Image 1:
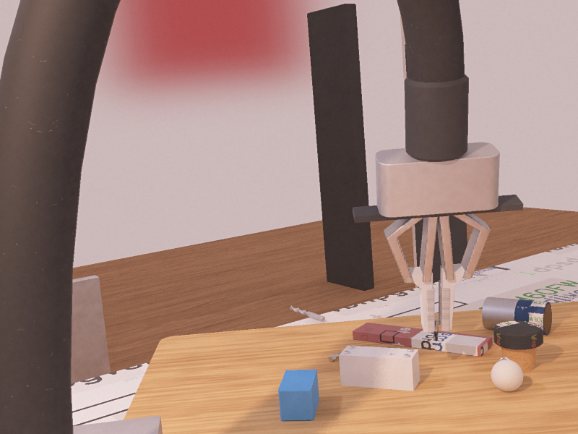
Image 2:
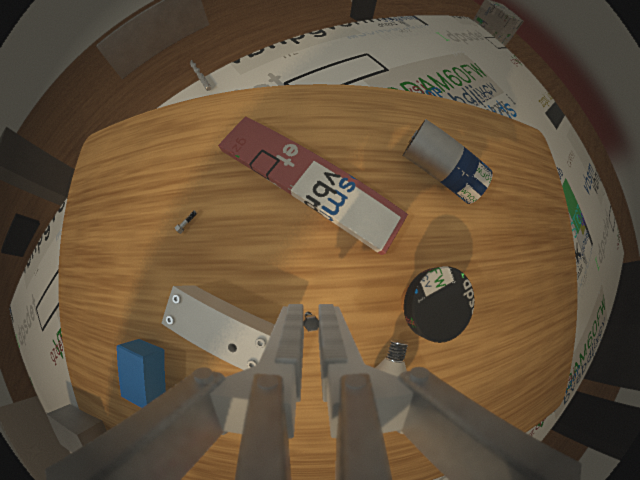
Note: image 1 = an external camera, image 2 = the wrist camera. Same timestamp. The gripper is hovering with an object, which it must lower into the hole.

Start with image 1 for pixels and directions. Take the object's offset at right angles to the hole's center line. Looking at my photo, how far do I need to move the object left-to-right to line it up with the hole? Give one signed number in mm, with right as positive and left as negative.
-37.1 mm
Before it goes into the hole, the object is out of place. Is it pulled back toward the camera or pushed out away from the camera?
Pushed out
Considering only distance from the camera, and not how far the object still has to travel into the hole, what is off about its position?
It is too far from the camera
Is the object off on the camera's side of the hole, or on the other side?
the other side
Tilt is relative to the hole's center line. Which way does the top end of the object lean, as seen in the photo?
Right
